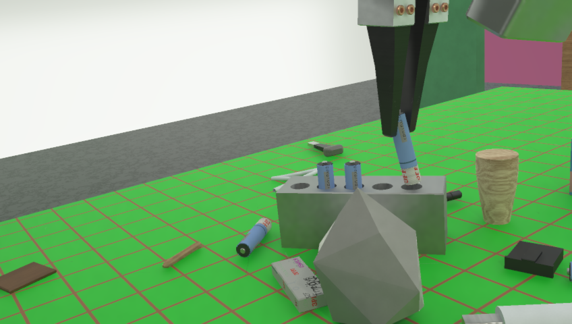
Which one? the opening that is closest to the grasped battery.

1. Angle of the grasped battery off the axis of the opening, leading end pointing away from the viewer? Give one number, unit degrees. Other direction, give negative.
-3
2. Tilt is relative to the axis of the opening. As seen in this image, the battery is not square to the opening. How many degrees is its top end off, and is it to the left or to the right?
11 degrees, to the left
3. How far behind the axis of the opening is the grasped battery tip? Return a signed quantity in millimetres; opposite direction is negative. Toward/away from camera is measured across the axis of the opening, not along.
-1.1
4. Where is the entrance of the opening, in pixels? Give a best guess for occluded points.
[411, 186]
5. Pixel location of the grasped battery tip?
[413, 182]
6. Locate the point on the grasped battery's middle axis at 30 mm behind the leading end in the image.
[401, 136]
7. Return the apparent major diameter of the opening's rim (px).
21 px
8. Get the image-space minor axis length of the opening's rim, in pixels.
7 px
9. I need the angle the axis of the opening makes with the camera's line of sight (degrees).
71°
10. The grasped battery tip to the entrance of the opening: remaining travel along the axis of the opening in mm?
3.0 mm
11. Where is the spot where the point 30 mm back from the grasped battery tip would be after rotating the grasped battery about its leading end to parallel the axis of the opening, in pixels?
[411, 135]
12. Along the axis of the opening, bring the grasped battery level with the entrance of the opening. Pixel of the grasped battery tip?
[413, 187]
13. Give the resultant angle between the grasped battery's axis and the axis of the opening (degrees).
12°
